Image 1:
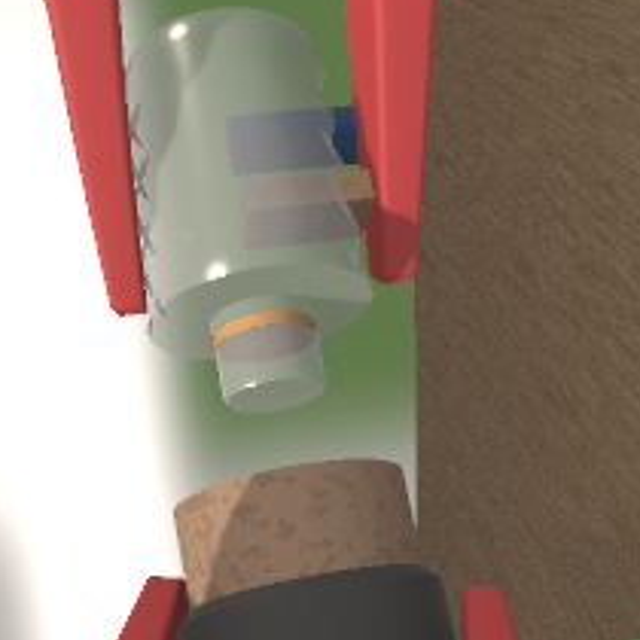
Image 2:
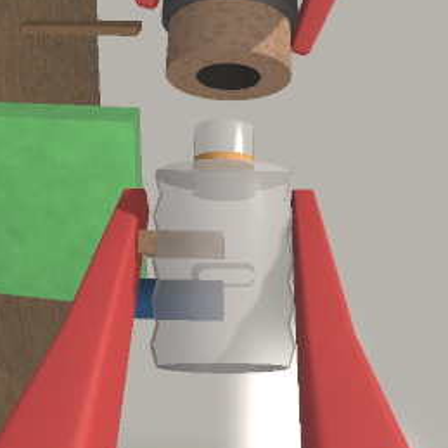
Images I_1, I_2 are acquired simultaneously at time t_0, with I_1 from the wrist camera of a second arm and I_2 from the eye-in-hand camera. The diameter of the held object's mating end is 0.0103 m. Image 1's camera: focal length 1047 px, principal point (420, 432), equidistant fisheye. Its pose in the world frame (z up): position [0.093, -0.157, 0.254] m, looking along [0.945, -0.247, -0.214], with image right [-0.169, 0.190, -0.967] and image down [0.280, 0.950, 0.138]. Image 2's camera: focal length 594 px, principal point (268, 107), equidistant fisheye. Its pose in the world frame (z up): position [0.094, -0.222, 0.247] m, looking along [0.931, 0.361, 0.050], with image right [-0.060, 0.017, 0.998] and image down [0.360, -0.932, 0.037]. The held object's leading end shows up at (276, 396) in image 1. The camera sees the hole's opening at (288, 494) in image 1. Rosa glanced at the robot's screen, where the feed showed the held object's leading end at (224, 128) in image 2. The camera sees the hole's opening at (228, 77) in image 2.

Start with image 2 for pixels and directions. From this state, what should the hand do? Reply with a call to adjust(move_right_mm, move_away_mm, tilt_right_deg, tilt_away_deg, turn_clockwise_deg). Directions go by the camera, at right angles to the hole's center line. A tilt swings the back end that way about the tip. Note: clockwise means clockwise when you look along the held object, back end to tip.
adjust(0.5, 0.5, 0, 0, 0)
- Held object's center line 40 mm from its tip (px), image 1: (218, 67)
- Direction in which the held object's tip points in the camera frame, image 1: [0.22, 0.94, -0.25]
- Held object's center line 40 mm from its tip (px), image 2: (222, 366)
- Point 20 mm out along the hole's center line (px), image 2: (226, 186)
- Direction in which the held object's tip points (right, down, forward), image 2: [-0.01, -0.94, 0.35]
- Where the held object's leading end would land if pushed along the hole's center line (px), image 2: (225, 76)
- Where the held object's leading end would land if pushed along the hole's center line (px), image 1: (293, 492)
